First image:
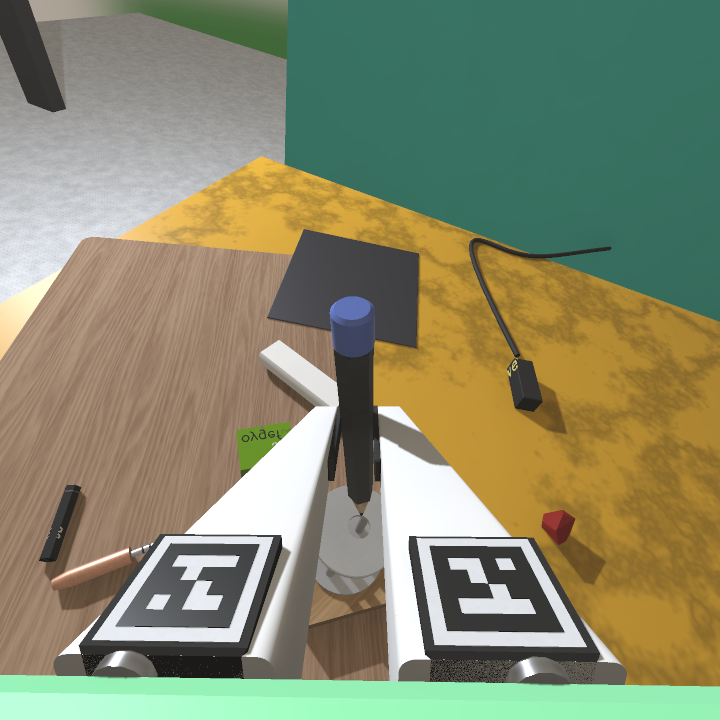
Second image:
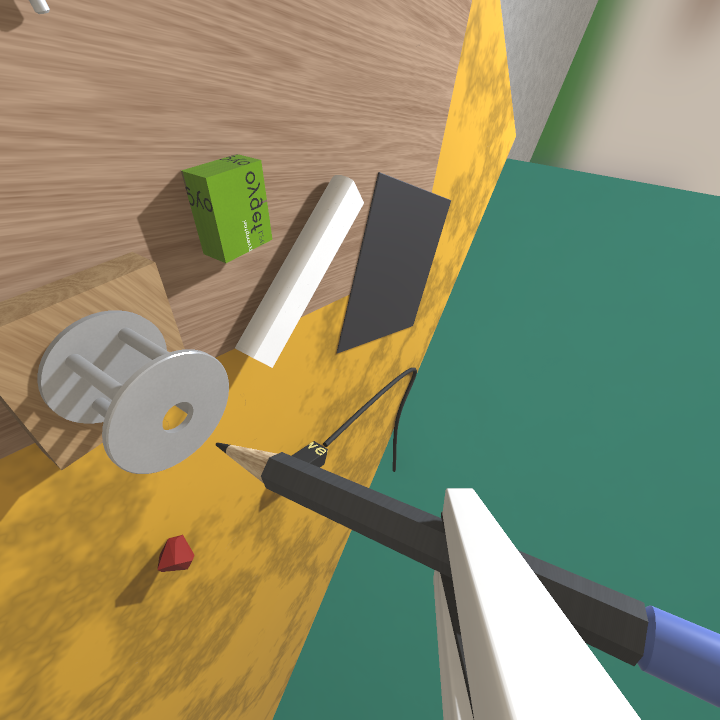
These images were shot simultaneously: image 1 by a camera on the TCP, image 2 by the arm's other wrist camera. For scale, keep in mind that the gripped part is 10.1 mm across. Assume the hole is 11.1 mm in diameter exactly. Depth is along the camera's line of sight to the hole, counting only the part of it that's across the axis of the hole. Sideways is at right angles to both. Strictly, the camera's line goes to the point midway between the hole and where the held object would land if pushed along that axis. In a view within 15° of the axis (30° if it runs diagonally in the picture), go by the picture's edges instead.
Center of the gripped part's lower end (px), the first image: (361, 514)
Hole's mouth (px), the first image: (359, 526)
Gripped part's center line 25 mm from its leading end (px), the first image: (360, 489)
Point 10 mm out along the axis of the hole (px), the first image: (362, 519)
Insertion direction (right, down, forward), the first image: [-0.16, 0.65, 0.74]
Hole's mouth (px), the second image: (178, 417)
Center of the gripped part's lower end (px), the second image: (216, 444)
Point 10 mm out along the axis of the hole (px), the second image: (199, 431)
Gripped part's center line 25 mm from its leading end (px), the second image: (281, 473)
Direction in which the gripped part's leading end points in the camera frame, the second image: [-0.86, -0.21, 0.46]
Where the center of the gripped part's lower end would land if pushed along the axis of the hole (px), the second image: (173, 414)
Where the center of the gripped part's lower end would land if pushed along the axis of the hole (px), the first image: (354, 529)
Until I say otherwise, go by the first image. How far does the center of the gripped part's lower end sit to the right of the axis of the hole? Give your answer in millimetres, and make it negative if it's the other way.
-1
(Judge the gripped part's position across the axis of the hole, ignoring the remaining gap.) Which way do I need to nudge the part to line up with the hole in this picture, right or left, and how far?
Right, 1 mm
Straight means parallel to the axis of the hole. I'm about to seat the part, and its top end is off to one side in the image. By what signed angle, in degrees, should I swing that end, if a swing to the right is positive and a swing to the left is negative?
10°
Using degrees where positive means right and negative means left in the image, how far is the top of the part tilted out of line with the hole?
-10°
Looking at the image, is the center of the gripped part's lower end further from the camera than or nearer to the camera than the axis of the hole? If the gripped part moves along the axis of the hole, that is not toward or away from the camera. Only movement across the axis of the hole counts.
Nearer
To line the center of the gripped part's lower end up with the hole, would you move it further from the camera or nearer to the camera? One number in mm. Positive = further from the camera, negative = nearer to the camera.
2
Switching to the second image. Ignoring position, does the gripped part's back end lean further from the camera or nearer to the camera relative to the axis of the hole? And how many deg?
8 degrees nearer
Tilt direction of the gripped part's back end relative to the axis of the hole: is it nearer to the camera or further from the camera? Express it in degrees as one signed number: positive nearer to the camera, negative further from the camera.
8
